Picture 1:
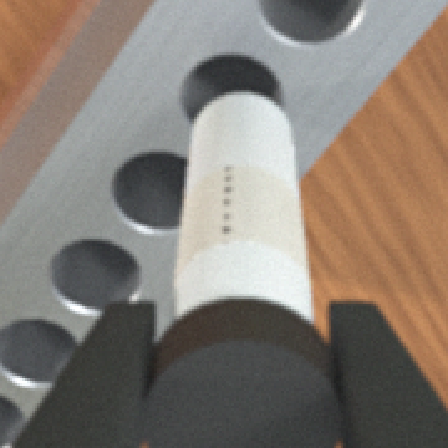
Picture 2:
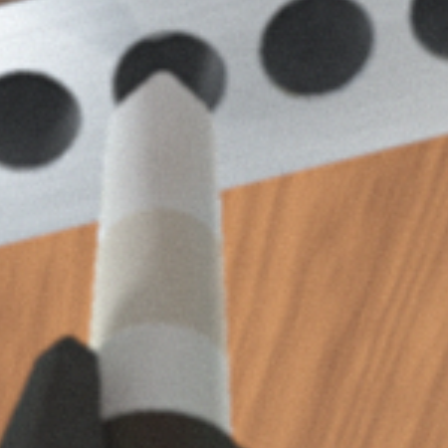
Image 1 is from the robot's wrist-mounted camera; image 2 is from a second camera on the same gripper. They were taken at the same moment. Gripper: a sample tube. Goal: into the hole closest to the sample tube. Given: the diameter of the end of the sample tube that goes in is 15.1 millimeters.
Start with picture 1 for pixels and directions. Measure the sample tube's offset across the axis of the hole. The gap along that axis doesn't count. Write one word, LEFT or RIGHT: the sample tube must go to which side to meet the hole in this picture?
LEFT

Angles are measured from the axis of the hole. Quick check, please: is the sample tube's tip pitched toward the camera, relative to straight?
No

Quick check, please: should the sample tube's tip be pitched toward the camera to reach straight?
Yes

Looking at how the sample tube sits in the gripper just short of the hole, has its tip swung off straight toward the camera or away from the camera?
Its tip has swung 8° away from the camera.
